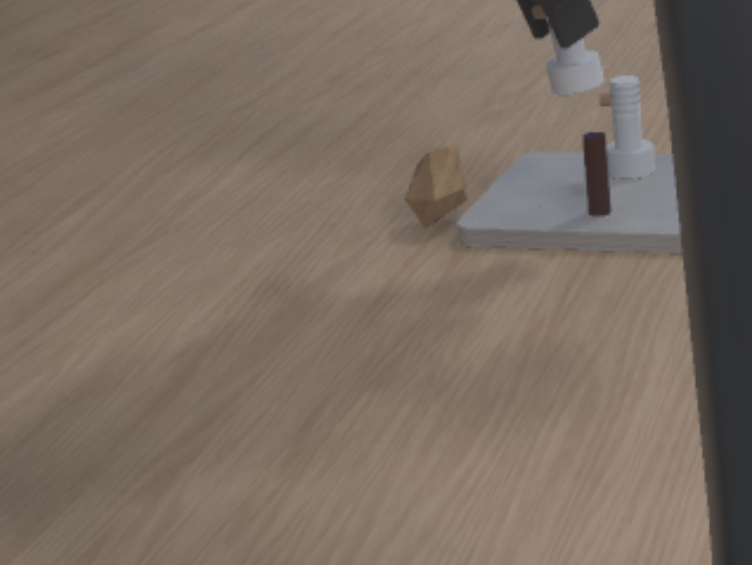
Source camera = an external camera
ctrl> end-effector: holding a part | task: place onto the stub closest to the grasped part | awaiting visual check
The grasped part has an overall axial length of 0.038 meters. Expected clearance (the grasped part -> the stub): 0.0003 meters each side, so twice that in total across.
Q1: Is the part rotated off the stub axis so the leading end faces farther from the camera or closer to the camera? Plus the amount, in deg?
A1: 0 deg
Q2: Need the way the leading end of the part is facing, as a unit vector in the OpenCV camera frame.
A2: [0.20, 0.95, 0.23]
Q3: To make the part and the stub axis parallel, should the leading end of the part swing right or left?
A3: Left
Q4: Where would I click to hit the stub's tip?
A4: [594, 135]
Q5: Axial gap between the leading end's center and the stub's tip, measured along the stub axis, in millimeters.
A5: 20 mm
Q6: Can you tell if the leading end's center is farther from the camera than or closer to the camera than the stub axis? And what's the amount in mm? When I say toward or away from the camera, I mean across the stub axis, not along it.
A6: Hard to tell from this view: somewhere between 13 mm closer and 0 mm. I'd look again from closer, or from another side.
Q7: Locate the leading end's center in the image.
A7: [578, 86]
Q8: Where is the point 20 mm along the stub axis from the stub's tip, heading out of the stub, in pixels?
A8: [590, 83]
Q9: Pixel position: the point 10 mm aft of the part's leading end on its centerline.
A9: [572, 60]
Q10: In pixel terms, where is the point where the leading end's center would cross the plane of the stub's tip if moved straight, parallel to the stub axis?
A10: [582, 138]
